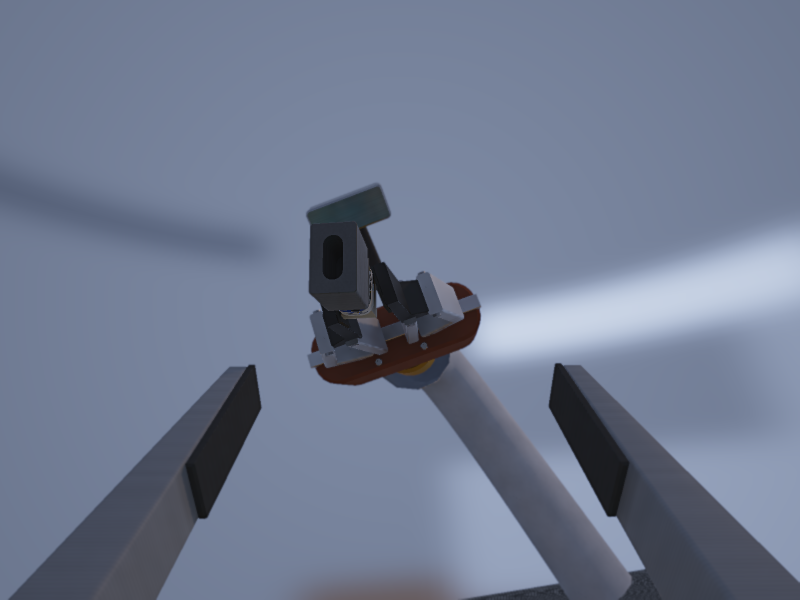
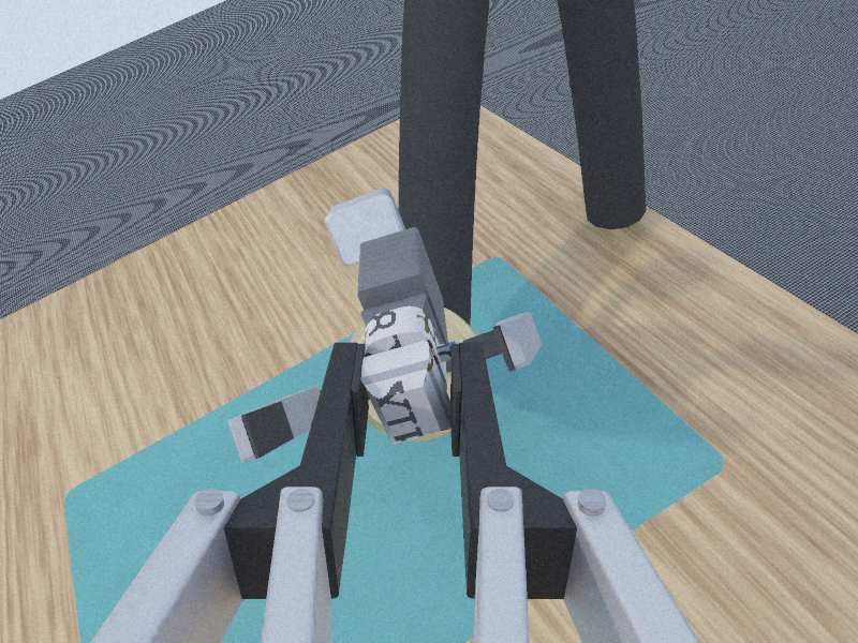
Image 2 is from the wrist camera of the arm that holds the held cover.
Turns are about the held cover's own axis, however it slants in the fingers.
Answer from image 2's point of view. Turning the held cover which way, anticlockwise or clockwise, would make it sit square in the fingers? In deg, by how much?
clockwise, 17°

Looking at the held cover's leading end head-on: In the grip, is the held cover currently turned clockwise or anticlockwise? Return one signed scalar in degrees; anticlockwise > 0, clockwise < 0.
-17

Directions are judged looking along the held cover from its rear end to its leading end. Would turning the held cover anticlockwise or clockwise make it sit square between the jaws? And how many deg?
clockwise, 17°

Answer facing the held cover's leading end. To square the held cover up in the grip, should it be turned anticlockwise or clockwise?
anticlockwise
